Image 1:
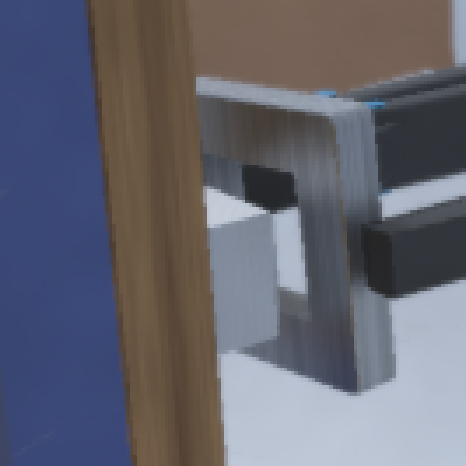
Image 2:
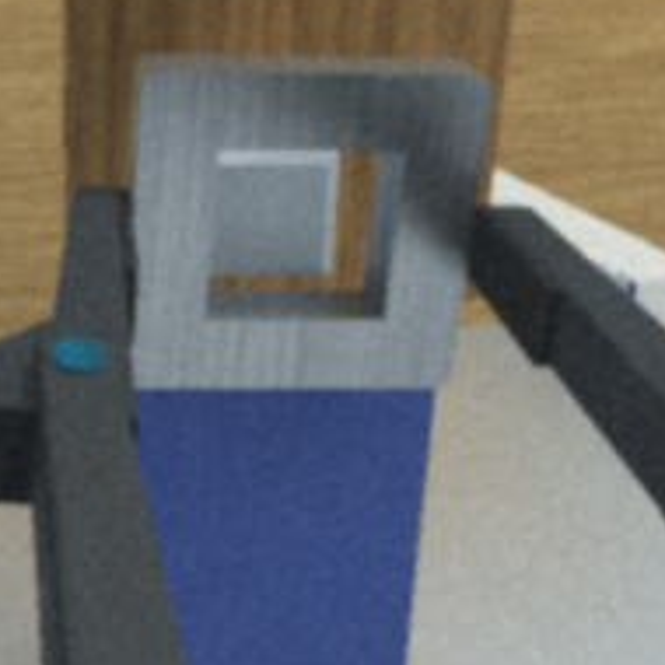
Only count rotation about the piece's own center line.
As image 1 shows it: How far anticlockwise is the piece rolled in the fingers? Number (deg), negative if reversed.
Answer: 0

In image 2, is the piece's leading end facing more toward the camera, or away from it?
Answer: Away
